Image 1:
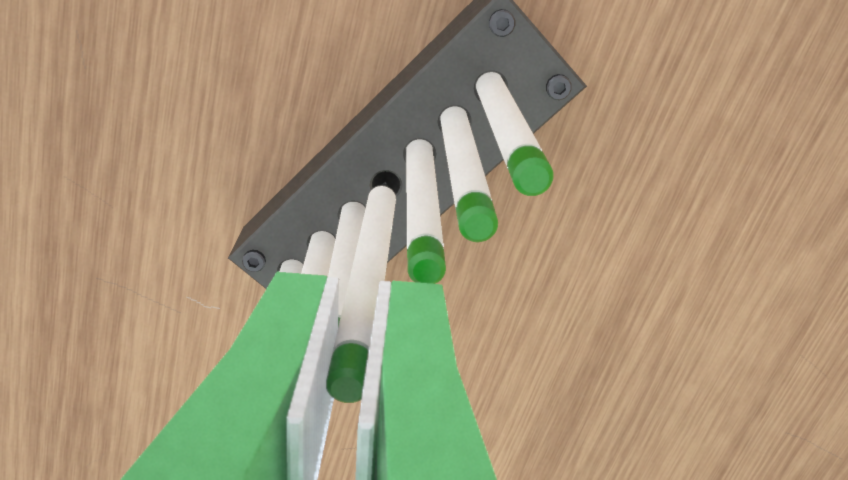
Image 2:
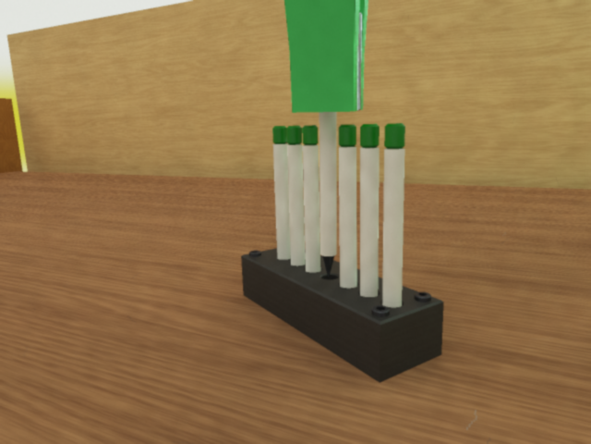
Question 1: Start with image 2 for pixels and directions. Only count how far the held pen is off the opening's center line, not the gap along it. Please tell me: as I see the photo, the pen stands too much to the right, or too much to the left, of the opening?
Too much to the left
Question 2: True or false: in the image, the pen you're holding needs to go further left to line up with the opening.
False
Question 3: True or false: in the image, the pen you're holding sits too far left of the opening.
True
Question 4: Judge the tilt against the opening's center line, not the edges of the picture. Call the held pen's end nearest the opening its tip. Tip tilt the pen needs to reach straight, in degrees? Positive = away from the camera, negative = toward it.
-3°
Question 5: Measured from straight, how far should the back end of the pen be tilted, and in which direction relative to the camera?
3°, away from the camera
